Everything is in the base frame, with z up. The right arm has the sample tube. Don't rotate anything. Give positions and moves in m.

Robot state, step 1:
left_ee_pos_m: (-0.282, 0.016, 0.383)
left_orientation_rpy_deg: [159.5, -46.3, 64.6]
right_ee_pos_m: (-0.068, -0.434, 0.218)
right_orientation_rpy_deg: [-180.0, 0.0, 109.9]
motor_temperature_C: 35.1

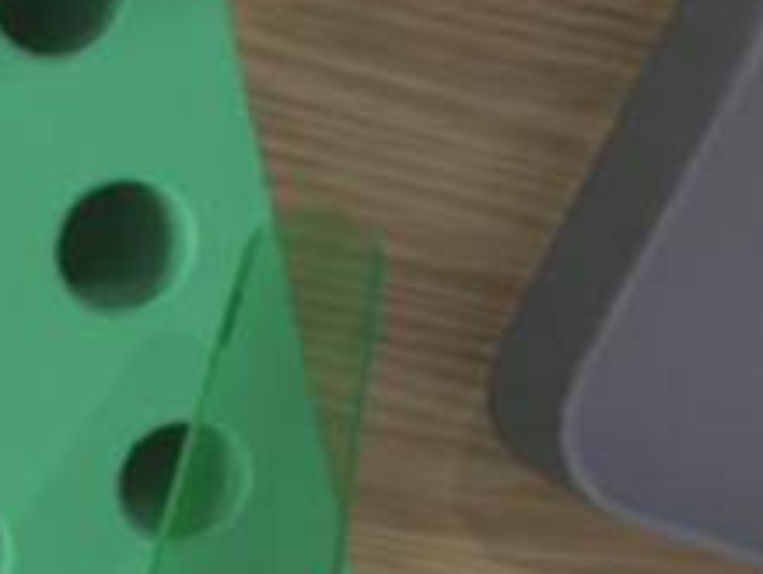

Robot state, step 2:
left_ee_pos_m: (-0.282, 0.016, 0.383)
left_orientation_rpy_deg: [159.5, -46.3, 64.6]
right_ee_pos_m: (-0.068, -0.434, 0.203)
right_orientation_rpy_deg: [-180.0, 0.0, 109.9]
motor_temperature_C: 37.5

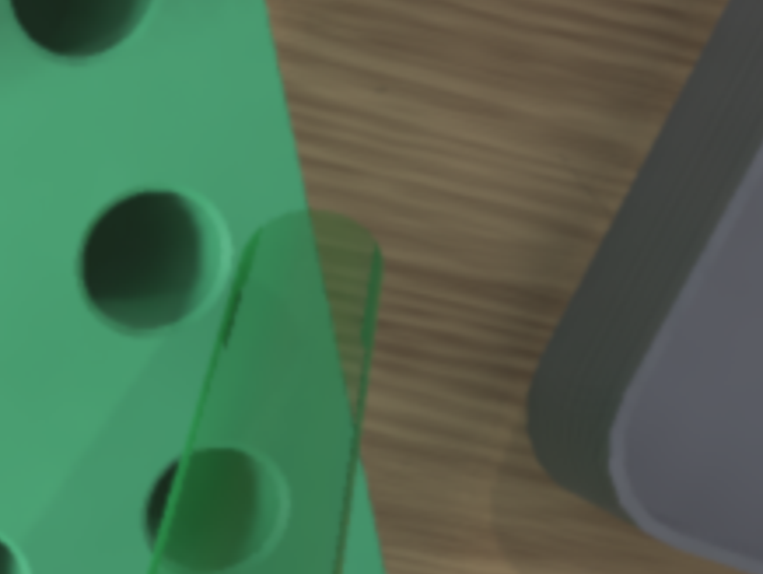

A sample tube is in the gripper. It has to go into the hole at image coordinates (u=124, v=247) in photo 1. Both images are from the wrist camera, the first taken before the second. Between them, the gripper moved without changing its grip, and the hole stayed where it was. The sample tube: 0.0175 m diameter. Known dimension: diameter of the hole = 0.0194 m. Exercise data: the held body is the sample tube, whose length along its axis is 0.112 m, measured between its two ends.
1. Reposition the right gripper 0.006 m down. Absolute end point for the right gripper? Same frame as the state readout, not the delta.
(-0.068, -0.434, 0.197)
